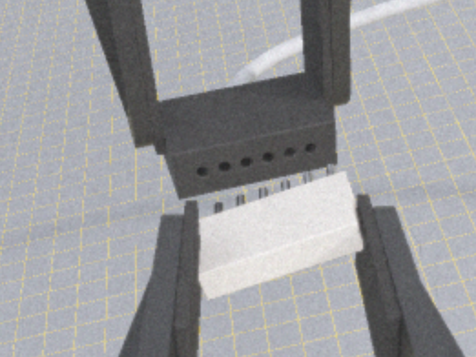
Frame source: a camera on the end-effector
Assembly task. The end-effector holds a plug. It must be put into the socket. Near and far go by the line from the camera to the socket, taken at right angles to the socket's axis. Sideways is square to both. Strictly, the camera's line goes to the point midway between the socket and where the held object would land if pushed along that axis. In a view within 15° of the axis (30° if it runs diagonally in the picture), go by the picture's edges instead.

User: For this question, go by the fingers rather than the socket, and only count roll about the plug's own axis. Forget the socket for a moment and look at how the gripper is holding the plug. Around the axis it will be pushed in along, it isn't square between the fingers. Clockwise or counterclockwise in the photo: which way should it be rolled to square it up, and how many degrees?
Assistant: clockwise, 18 degrees

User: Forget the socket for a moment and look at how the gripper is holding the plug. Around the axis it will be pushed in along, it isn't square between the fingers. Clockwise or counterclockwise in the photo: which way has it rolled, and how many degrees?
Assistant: counterclockwise, 18 degrees

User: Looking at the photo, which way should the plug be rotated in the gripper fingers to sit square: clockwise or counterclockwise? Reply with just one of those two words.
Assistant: clockwise

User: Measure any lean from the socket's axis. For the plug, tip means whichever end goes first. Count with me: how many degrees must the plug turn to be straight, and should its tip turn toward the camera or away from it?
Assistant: 13 degrees, toward the camera.

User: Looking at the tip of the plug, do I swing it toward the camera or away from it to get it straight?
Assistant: Toward

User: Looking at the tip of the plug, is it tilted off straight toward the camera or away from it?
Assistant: Away

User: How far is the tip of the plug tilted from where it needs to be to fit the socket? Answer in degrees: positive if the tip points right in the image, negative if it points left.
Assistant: +9°

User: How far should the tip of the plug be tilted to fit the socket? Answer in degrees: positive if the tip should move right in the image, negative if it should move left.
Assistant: -9°

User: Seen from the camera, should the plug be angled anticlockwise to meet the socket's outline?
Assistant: No

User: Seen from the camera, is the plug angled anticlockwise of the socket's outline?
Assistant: Yes

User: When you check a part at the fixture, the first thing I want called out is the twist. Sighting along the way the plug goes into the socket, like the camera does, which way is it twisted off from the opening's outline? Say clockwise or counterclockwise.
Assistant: counterclockwise

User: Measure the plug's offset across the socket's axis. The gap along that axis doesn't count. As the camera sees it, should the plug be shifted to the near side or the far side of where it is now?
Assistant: the far side

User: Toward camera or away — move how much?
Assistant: 2.3 mm away from the camera.

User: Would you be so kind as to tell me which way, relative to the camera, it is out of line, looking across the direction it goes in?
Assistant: Toward the camera
